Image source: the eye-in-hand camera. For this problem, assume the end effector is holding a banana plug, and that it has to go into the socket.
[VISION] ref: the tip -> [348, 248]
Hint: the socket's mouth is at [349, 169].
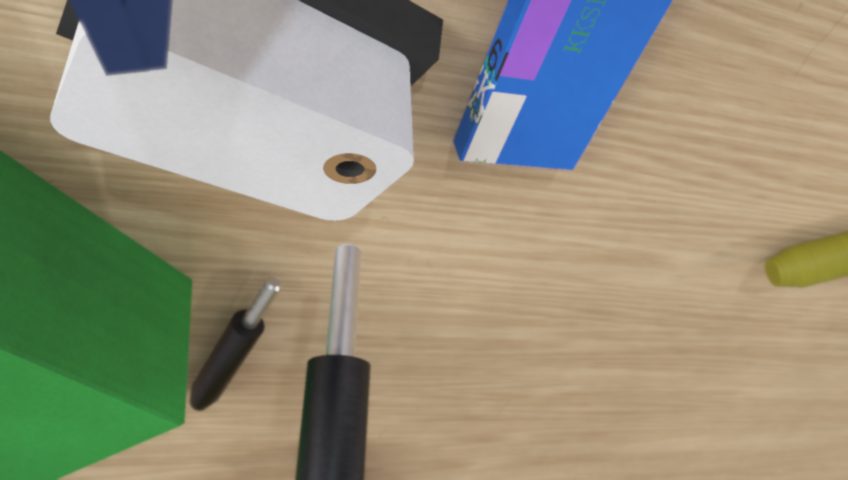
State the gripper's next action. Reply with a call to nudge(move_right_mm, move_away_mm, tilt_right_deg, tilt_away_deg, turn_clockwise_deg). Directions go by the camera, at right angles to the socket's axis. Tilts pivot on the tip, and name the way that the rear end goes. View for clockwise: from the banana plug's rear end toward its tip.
nudge(0.0, 0.0, 3, -1, 0)
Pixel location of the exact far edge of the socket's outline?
[349, 177]
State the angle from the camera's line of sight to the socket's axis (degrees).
55 deg
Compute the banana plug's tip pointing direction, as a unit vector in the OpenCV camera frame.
[0.02, -0.87, 0.49]
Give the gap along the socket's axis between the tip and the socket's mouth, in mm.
14.5 mm
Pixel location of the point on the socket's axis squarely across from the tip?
[348, 248]
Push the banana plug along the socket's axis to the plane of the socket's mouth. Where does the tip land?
[349, 168]
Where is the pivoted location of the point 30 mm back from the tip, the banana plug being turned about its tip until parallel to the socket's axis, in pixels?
[345, 455]
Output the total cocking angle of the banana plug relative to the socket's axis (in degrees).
3 deg
